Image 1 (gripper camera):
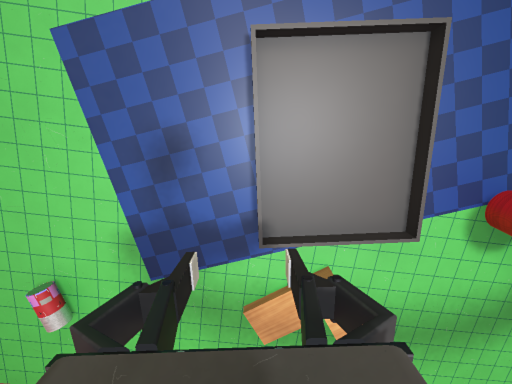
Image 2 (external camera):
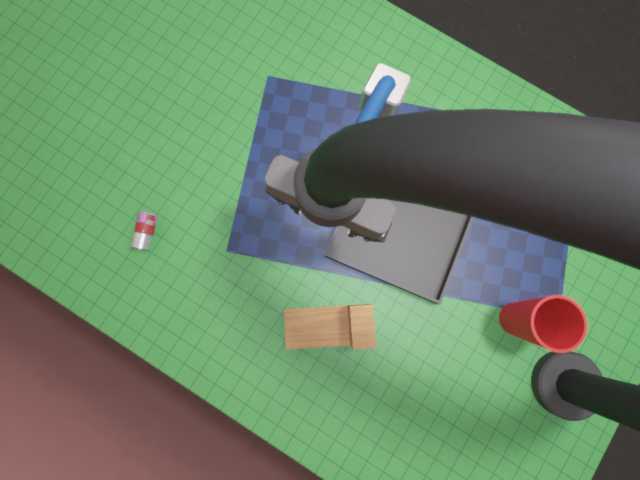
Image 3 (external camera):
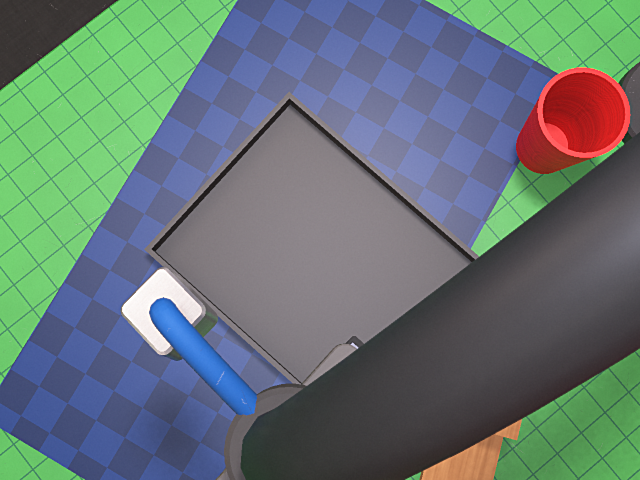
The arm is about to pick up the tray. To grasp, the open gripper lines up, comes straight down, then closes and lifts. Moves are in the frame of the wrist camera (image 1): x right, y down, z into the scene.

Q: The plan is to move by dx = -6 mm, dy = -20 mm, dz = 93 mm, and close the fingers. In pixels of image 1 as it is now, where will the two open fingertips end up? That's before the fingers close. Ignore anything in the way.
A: (213, 219) and (268, 217)

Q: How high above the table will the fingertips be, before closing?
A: 10 mm

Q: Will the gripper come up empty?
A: No
